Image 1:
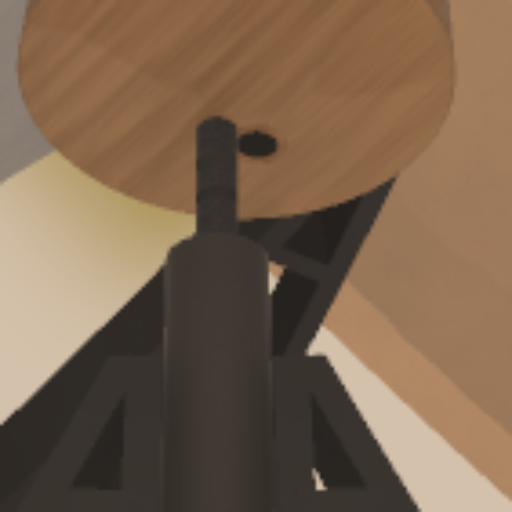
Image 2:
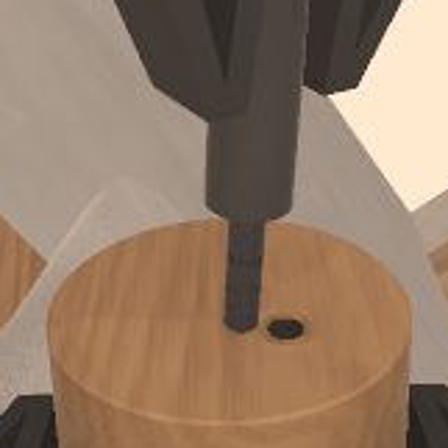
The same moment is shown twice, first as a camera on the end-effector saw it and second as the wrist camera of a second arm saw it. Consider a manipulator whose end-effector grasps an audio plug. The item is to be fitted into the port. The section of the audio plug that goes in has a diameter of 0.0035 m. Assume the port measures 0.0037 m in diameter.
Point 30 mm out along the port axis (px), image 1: [245, 440]

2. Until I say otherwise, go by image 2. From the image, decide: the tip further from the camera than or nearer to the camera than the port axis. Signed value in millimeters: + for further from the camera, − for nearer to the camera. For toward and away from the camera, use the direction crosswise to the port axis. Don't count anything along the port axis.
0.2

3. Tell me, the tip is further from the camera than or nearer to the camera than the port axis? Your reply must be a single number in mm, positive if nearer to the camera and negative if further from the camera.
-0.2
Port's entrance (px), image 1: [257, 144]
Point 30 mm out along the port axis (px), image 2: [284, 37]
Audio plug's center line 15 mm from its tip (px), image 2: [248, 191]

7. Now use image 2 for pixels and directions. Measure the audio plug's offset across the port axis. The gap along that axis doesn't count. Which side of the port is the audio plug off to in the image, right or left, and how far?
Left, 4.5 mm

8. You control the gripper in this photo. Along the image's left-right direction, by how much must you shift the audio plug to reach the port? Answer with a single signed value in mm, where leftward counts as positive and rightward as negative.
-4.5 mm
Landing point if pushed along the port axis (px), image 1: [216, 123]
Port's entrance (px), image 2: [286, 329]
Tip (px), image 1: [216, 125]
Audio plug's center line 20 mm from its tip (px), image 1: [217, 323]
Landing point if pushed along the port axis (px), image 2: [240, 328]

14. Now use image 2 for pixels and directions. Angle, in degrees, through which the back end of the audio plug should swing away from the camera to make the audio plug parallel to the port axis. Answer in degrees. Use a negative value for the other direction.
1
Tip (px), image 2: [240, 326]

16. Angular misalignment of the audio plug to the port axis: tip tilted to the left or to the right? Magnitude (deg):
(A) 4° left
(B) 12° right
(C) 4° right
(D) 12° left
A

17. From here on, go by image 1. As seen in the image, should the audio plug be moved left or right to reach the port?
Right

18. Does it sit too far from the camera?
No.
